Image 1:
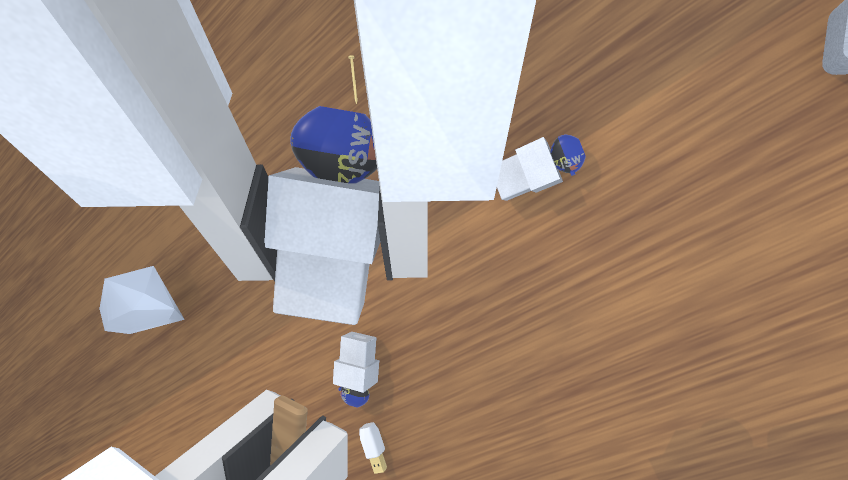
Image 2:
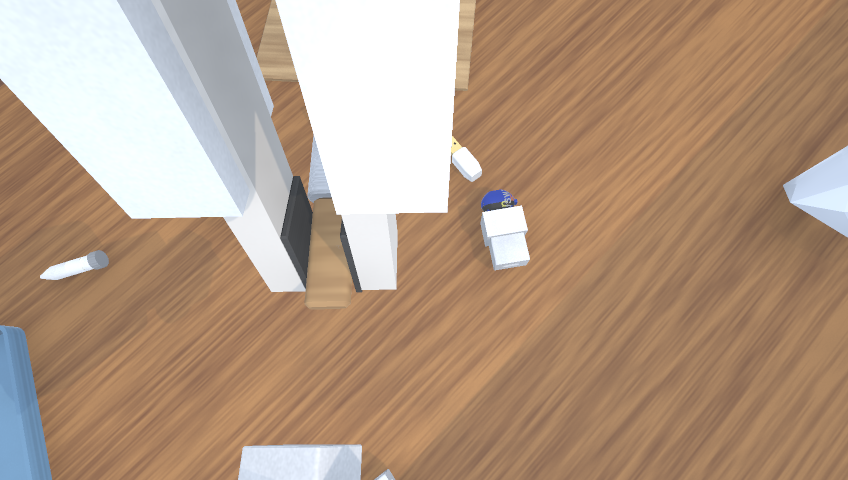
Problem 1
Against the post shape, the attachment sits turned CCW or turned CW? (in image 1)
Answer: CCW

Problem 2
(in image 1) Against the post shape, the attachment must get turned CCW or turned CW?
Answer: CW

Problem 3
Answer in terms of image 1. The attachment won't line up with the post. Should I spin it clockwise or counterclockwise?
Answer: Spin it 27° clockwise.

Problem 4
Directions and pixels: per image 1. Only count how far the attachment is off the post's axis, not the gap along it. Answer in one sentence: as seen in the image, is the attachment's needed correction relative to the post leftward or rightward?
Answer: Its needed correction is leftward.
